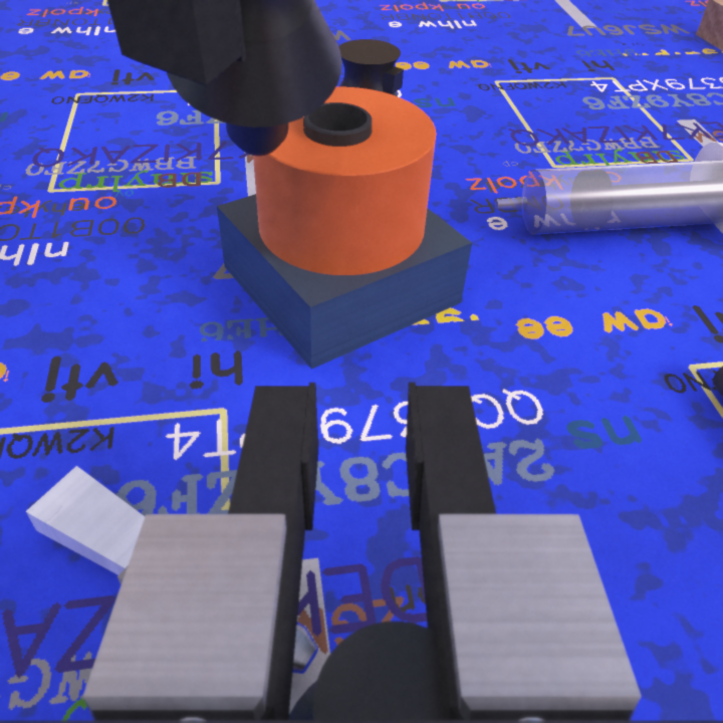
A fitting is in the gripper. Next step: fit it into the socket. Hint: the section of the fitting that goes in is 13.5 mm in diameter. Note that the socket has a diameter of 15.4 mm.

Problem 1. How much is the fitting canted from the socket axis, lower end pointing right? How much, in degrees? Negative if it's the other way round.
-2
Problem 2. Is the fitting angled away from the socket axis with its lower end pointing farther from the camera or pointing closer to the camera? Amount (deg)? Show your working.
If it were straight, the fitting would be seen about 63° from end-on
It's seen about 41° from end-on
Its upper end leans 63 - 41 = 22° closer to the camera, so its lower end points farther from the camera
Answer: 22° farther
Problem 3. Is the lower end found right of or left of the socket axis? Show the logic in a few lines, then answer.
Lower end at (258, 137), socket at (337, 117)
Gap along the axis ≈ 8.4 mm
Pushed straight in, it lands at (260, 171)
Its miss has a component of 78.5 px left
Scale that way ≈ 4.06 px/mm
Offset = 78.5 / 4.06 = 19.3 mm
Answer: left
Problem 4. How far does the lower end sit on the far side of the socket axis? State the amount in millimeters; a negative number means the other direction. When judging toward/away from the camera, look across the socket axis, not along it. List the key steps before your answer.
Lower end at (258, 137), socket at (337, 117)
Gap along the axis ≈ 8.4 mm
Pushed straight in, it lands at (260, 171)
Its miss has a component of 54.7 px closer to the camera
Scale that way ≈ 1.98 px/mm
Offset = 54.7 / 1.98 = 27.6 mm
Answer: -27.6
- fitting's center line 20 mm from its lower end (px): (254, 68)
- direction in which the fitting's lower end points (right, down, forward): [-0.11, 0.38, 0.92]
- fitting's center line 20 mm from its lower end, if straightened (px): (251, 45)
